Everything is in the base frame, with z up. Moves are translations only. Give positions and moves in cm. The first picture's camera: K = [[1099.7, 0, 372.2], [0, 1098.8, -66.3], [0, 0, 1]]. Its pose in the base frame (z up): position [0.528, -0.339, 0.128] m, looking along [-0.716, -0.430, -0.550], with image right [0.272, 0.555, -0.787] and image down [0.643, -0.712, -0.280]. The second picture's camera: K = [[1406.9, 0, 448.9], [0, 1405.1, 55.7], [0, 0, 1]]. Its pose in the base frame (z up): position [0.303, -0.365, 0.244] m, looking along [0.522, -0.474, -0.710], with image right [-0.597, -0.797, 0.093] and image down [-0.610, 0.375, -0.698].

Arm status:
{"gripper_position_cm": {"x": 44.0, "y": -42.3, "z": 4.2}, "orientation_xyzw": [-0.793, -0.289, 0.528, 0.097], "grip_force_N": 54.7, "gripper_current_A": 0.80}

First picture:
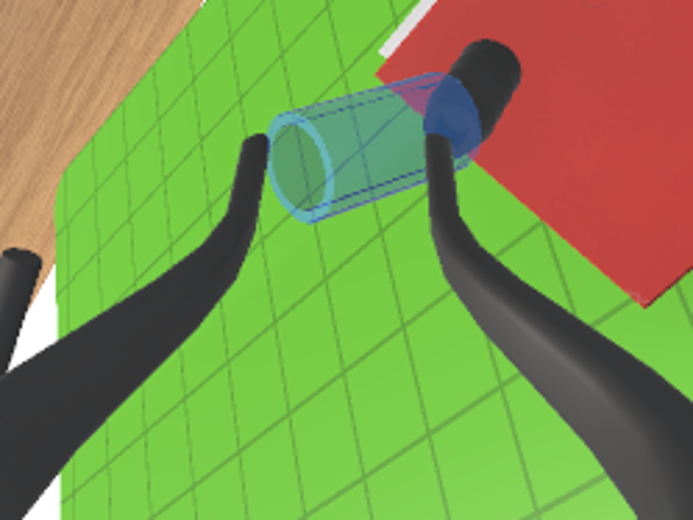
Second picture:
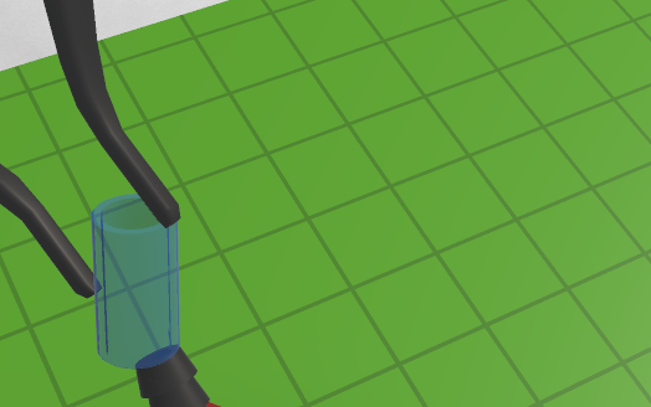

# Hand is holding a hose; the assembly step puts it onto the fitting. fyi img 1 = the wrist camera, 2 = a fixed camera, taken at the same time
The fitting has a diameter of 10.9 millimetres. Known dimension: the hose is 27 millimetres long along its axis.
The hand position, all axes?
{"x": 44.0, "y": -42.3, "z": 4.2}
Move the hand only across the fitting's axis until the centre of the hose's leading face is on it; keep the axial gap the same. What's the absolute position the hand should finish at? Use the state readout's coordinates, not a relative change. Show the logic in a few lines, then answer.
Now at {"x": 44.0, "y": -42.3, "z": 4.2}
Move by {"x": 0.1, "y": -0.3, "z": -0.1}
x: 44.0 + 0.1 = 44.1
y: -42.3 - 0.3 = -42.6
z: 4.2 - 0.1 = 4.1
So: {"x": 44.1, "y": -42.6, "z": 4.1}
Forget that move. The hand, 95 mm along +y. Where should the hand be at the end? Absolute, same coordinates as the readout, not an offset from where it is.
{"x": 44.0, "y": -32.8, "z": 4.2}
